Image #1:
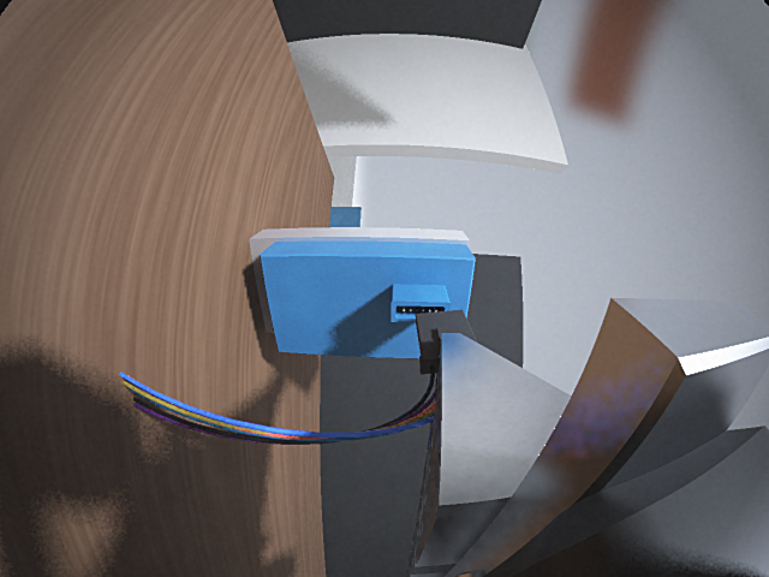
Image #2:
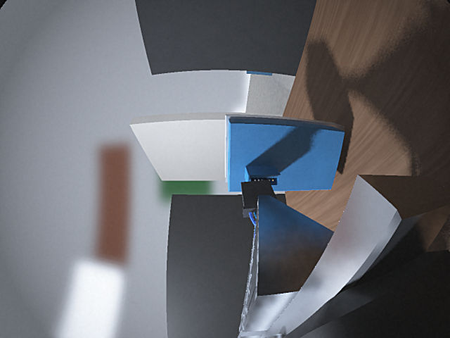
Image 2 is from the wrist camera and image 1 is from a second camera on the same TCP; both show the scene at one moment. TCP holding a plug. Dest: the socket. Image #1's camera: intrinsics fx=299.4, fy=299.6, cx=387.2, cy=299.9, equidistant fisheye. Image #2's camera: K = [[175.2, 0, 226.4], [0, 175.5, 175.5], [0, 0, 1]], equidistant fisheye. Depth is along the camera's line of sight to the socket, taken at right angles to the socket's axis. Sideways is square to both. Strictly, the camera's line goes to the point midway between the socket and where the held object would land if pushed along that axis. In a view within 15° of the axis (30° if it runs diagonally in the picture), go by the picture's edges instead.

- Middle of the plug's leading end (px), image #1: (439, 317)
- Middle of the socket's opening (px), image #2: (264, 181)

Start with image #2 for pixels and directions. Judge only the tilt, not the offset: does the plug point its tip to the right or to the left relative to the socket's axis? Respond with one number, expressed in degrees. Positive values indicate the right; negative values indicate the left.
2.2
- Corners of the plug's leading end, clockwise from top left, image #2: (240, 181), (268, 179), (268, 186), (241, 188)
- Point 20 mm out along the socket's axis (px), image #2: (272, 198)
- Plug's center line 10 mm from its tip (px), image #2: (257, 192)
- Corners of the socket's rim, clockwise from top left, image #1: (396, 305), (445, 306), (443, 319), (395, 318)
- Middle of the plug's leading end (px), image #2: (255, 184)
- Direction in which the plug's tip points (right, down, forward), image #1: [0.00, -0.45, 0.89]
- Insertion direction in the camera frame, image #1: [0.04, -0.47, 0.88]
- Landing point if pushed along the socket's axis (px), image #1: (438, 312)
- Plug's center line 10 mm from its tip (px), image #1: (443, 331)
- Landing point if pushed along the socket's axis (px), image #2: (254, 181)
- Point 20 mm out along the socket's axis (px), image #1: (423, 343)
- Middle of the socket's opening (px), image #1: (420, 312)

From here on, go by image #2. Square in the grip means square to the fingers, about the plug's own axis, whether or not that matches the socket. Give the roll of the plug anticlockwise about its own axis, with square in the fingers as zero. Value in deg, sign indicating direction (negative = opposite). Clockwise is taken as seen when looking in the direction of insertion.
6.4

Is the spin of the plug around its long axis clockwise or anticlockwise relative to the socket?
Anticlockwise

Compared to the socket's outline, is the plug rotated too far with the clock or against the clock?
against

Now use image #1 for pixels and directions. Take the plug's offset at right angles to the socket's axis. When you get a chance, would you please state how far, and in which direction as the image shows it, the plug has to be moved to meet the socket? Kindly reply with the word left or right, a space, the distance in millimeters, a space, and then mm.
left 6.8 mm
